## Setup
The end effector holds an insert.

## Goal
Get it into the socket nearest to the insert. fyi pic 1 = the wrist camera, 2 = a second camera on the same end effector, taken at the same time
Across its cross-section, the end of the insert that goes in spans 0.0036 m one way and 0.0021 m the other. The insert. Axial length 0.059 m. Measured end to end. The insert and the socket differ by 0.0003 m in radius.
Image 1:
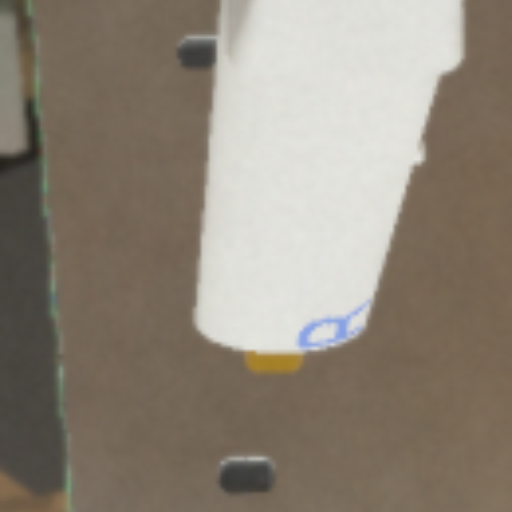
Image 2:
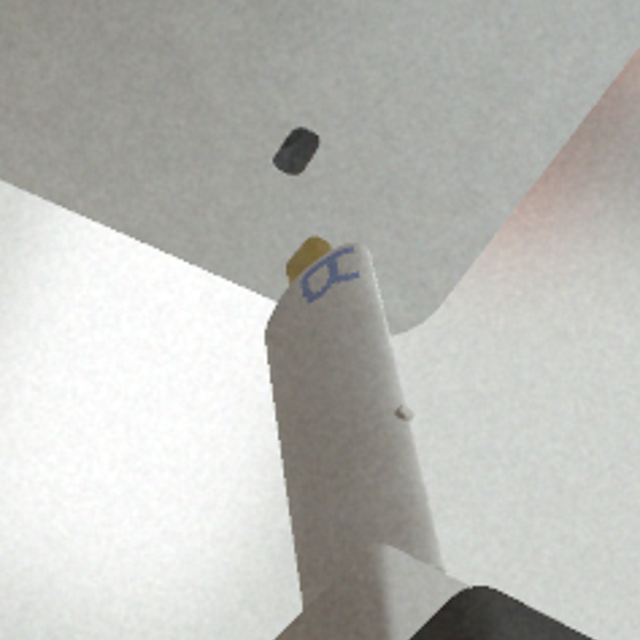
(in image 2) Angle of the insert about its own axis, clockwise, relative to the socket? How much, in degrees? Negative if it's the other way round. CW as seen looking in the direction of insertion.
5.1
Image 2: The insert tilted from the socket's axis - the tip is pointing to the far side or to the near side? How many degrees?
0.8 degrees to the near side
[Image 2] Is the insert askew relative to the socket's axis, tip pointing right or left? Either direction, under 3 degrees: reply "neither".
neither
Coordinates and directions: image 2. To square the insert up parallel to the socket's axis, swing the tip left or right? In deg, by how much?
0.8 degrees left
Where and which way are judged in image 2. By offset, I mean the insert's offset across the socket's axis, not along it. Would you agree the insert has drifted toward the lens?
Yes
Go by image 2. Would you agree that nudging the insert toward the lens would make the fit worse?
Yes
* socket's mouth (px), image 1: (246, 475)
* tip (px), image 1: (273, 357)
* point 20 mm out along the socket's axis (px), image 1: (275, 354)
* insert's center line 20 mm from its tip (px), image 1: (305, 186)
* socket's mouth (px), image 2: (296, 151)
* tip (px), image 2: (308, 256)
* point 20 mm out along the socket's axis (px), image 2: (328, 294)
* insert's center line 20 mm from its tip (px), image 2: (343, 439)
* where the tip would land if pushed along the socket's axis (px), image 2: (283, 141)
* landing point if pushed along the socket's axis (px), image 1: (249, 457)
